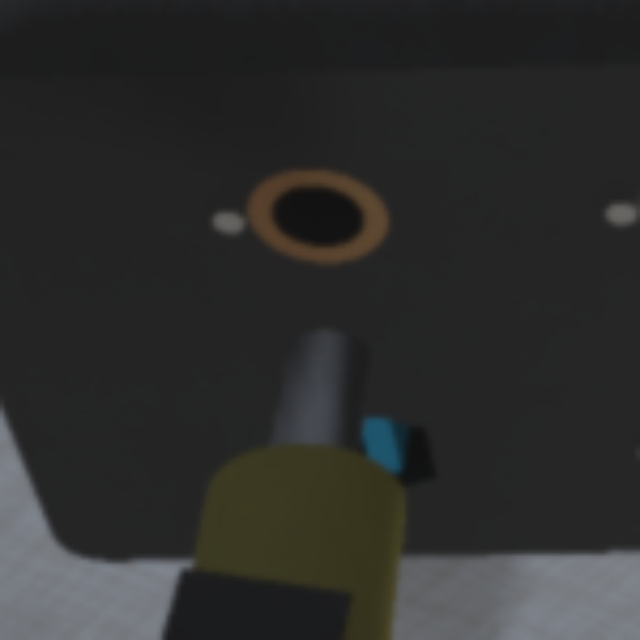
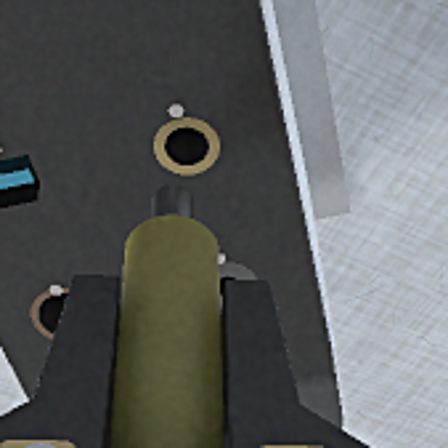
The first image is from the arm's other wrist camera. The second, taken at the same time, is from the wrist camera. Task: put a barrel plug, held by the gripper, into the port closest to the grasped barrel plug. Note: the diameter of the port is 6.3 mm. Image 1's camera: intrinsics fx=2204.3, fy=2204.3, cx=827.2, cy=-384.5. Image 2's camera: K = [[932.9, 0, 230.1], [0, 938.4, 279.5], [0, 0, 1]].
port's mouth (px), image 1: (318, 216)
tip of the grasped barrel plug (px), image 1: (330, 346)
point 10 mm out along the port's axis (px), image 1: (287, 342)
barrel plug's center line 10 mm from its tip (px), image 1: (309, 487)
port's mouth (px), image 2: (186, 146)
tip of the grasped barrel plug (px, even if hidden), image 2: (173, 197)
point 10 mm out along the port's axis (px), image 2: (186, 186)
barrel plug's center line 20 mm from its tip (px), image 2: (170, 301)
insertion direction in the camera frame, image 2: [-0.03, -0.64, 0.77]
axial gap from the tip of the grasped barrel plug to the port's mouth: 9 mm
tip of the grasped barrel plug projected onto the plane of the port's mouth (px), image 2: (174, 162)
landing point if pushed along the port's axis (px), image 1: (355, 238)
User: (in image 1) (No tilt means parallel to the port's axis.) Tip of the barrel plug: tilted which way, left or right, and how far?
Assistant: 3.4° to the left
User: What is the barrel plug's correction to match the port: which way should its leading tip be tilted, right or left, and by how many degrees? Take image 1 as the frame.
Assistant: Right, 3.4 degrees
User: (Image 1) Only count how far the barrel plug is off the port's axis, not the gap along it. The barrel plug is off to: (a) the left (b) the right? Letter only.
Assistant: b
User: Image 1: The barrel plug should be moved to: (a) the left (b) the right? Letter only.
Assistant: a
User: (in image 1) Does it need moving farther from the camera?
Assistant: No.
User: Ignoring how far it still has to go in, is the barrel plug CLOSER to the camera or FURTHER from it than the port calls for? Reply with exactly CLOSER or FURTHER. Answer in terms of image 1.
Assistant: FURTHER
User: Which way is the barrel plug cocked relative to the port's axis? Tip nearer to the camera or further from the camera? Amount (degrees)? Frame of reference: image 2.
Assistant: nearer, 3.4°
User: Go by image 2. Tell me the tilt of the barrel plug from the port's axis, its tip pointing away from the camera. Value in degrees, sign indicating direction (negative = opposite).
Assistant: -3.4
